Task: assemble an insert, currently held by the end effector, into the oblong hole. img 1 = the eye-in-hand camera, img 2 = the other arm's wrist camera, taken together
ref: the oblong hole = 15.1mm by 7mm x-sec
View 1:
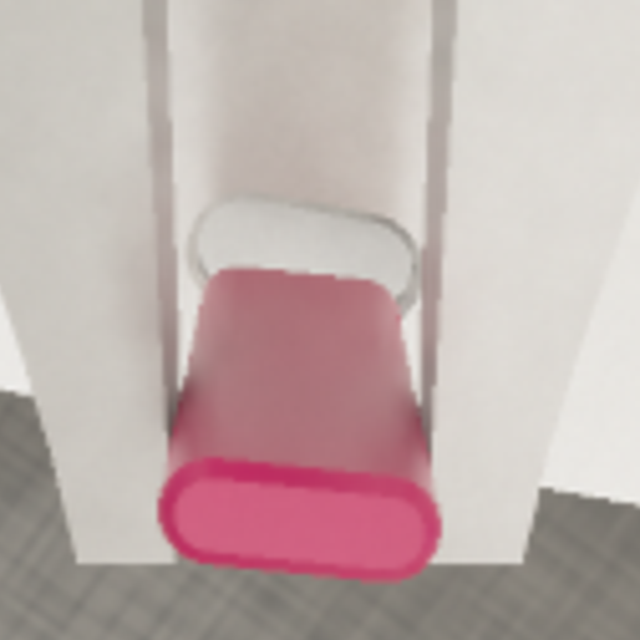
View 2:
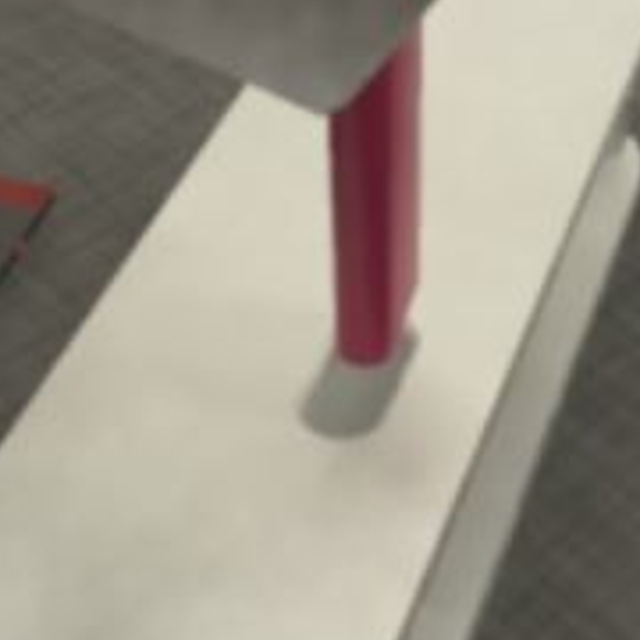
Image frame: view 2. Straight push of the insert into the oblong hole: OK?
Not yet. Roll the insert 4.4 deg clockwise, as seen from its rear end. Shift the insert 1.8 mm left and 0.7 mm farther from the camera. Then push it straight in.
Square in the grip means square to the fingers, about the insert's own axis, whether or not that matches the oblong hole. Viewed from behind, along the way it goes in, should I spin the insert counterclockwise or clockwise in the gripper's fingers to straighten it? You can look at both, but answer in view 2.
counterclockwise
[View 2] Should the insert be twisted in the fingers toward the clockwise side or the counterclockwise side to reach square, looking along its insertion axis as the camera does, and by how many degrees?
the counterclockwise side, 6.0 degrees
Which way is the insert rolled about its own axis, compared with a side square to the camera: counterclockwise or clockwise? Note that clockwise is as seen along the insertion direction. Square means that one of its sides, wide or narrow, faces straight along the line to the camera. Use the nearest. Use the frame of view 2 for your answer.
Clockwise
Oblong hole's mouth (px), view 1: (304, 262)
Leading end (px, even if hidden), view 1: (299, 308)
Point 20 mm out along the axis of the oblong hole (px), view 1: (305, 310)
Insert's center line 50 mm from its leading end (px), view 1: (299, 471)
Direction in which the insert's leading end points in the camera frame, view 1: [0.00, -0.32, 0.95]
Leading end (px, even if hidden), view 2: (378, 318)
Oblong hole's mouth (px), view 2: (358, 370)
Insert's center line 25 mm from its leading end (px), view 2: (375, 95)
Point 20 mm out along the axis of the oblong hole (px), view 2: (355, 209)
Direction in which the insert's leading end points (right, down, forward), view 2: [0.04, 0.76, 0.65]
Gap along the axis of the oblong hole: 7.7 mm
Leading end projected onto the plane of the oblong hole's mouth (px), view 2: (378, 376)
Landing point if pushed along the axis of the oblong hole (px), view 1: (299, 290)
